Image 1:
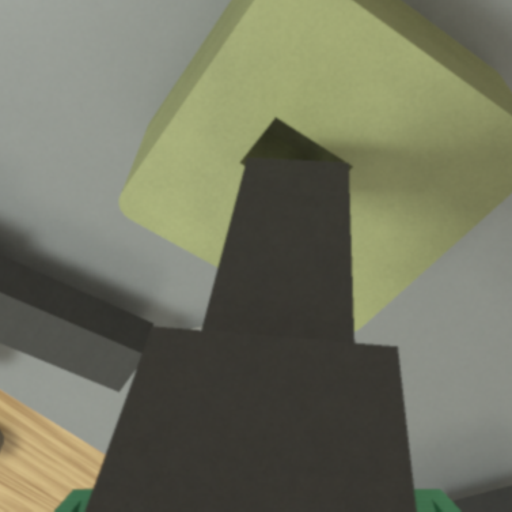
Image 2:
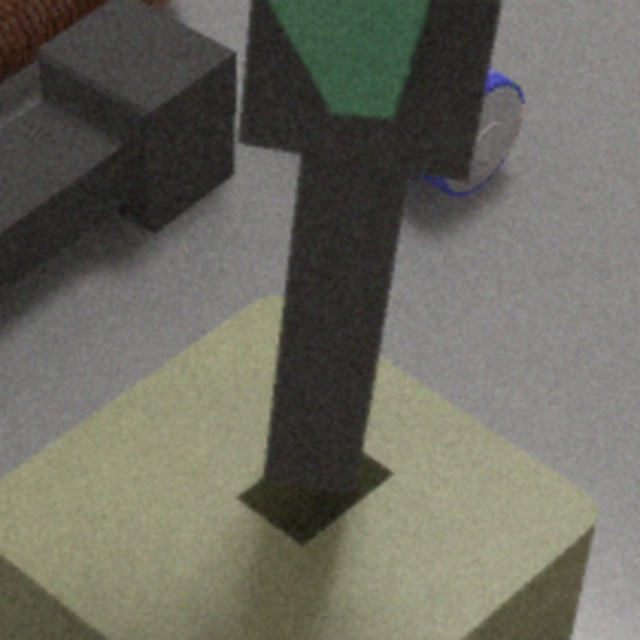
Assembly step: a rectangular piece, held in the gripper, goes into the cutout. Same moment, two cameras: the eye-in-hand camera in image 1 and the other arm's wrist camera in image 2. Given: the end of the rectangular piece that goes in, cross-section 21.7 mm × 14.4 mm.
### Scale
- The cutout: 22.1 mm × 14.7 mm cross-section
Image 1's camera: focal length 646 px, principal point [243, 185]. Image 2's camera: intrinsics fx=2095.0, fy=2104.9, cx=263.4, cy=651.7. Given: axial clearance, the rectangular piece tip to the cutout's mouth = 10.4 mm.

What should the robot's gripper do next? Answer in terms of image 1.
Tilt the rectangular piece's rear end 4° to the right and 3° away from the viewer, pivoting on its tip. Roll it 35° clockwise, as seen from its rear end. Then guide it straight in.
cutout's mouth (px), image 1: [296, 164]
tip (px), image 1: [296, 189]
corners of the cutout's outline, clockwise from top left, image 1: [275, 116], [353, 166], [314, 208], [239, 162]
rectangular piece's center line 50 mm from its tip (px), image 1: [278, 353]
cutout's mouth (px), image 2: [315, 485]
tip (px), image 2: [318, 440]
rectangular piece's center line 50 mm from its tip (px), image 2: [356, 174]
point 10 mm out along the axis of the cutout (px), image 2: [318, 442]
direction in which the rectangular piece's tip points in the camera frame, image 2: [-0.09, 0.66, 0.75]
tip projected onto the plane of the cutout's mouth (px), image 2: [315, 485]
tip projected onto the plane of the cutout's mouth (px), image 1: [296, 164]
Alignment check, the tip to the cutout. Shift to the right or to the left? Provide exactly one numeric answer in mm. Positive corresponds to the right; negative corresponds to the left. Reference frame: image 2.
0.0
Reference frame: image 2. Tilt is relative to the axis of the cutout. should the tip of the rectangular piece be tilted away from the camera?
yes
